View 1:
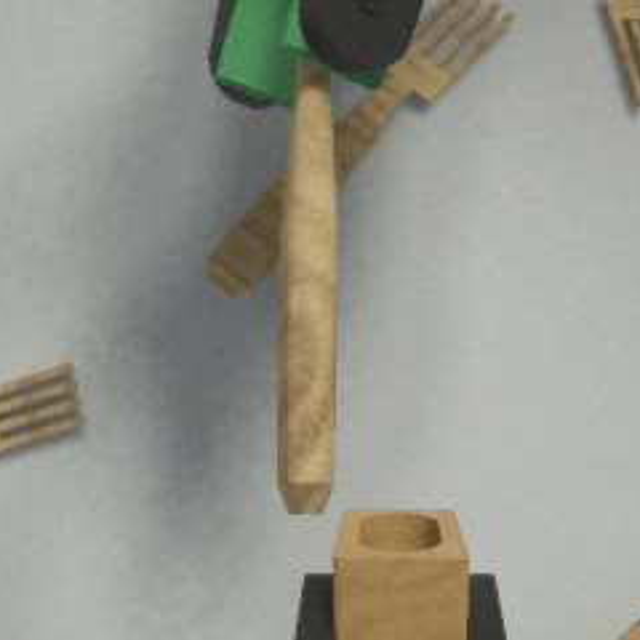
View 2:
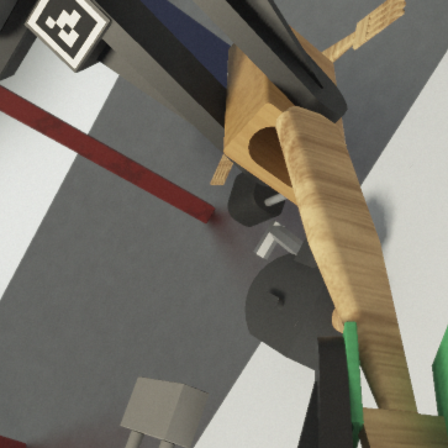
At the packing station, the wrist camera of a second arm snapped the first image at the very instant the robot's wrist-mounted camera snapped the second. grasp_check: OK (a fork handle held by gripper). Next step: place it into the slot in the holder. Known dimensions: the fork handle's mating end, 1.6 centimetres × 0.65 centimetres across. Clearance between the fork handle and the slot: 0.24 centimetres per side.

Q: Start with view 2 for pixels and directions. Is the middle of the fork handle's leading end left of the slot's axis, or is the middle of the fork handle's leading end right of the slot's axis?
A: Right
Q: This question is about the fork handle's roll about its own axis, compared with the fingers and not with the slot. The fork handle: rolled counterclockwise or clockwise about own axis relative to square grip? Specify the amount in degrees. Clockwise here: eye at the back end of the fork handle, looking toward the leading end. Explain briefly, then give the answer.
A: Across its leading end, its midline runs from (300, 123) to (309, 110)
Square in the fingers, that would run from (304, 124) to (304, 109)
So it's rolled about 29° clockwise
So: Clockwise, 29 deg
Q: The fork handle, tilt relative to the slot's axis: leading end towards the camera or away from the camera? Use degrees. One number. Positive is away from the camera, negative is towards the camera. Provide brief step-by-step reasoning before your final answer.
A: Leading end at (304, 117)
50 mm back along its center line: (360, 290)
If it were straight, that would be at (318, 265)
The difference has a component of 32.0 px away from the camera
At about 4.05 px/mm, that's 32.0 / 4.05 = 7.9 mm
Its back end leans asin(7.9 / 50) = 9° that way, so its leading end points towards the camera
So: -9
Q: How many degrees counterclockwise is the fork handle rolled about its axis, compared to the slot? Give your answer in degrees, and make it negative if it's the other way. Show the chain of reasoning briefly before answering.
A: Across its leading end, its midline runs from (300, 123) to (309, 110)
Matched to the slot, that would run from (298, 123) to (310, 110)
So it's rolled about 13° counterclockwise
So: 13
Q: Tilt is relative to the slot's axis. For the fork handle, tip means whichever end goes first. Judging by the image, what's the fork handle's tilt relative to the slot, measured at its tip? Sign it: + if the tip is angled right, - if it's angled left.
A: -9°
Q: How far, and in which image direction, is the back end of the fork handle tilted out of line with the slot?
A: 9° to the right
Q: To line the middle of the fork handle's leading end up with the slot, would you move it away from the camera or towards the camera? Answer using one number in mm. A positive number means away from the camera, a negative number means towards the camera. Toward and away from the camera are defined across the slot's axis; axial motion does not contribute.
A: 13.0
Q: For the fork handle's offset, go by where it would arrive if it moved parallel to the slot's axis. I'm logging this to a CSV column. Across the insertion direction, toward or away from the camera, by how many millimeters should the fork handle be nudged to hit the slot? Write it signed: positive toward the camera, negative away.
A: -13.0
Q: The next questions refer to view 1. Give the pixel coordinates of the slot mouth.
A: (399, 530)
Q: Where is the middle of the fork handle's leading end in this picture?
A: (305, 514)
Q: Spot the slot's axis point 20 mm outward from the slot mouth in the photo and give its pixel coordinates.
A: (400, 387)
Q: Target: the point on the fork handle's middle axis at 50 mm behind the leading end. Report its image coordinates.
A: (309, 157)
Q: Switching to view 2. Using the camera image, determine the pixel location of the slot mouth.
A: (287, 159)
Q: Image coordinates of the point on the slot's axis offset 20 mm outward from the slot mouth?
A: (289, 210)
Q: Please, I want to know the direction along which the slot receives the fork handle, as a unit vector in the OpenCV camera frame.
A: [-0.02, -0.75, 0.66]
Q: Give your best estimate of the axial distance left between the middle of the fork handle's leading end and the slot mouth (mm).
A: 3.9 mm
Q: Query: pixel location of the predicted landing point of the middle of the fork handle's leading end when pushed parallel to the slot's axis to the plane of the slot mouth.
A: (303, 108)
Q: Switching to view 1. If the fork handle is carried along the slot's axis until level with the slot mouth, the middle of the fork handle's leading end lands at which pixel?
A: (305, 542)
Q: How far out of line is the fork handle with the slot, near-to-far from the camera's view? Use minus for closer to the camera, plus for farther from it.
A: -5.3 mm
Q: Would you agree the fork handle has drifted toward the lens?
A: Yes
